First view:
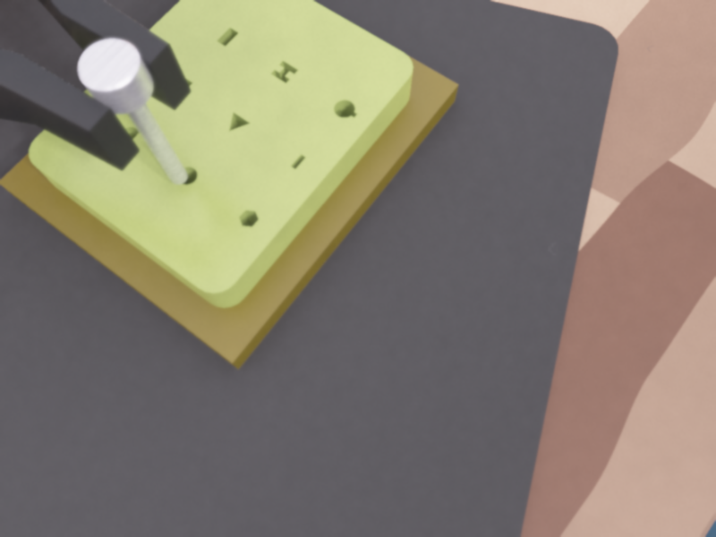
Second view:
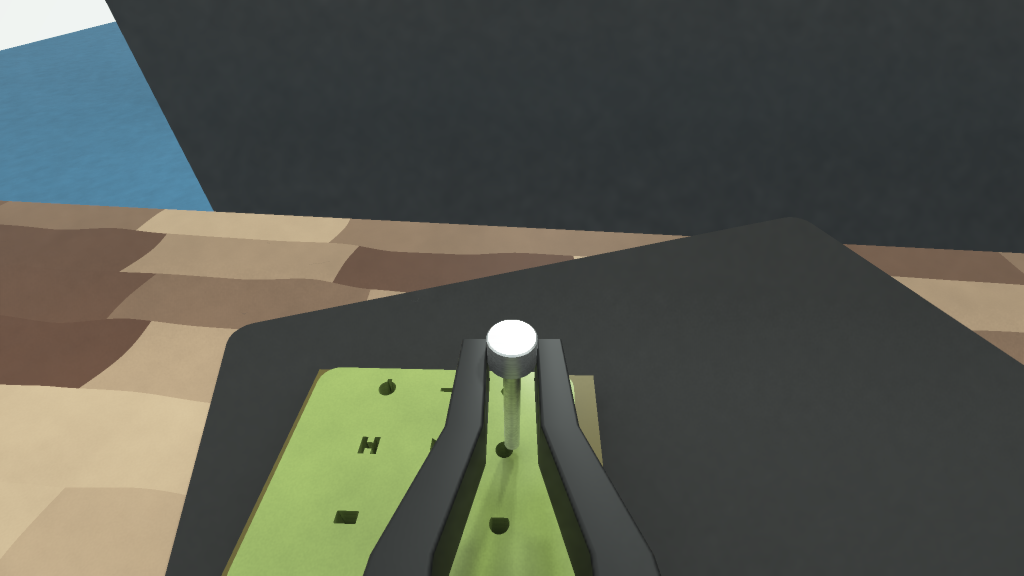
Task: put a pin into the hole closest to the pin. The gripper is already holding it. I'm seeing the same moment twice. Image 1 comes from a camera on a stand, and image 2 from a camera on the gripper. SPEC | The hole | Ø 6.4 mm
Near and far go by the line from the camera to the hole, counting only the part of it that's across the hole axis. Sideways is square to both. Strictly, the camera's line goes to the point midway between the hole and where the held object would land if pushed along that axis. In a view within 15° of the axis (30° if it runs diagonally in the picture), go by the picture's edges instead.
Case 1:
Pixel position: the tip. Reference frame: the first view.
[178, 176]

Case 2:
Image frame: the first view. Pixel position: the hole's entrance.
[187, 175]

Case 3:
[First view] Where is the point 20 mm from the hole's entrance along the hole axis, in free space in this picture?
[168, 141]

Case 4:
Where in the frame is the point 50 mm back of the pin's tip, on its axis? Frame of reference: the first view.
[115, 74]

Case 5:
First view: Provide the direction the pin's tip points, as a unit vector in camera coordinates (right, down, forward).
[0.03, 0.33, 0.94]

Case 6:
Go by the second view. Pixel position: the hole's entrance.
[504, 449]

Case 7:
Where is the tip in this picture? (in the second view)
[512, 442]

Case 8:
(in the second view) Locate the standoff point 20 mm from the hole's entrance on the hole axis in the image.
[502, 417]

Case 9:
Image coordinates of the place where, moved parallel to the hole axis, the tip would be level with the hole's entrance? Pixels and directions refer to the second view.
[512, 448]

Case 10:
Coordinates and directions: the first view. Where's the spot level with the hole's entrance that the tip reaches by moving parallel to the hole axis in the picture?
[182, 182]

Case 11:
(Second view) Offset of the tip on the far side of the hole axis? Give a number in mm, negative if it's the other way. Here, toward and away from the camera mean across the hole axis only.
+0.1

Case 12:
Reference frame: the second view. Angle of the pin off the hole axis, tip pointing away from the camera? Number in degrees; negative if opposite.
0

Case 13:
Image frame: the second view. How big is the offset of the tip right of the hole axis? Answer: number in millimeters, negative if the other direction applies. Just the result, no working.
+2.9

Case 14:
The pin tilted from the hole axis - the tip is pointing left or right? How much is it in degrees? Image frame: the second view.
left, 1°
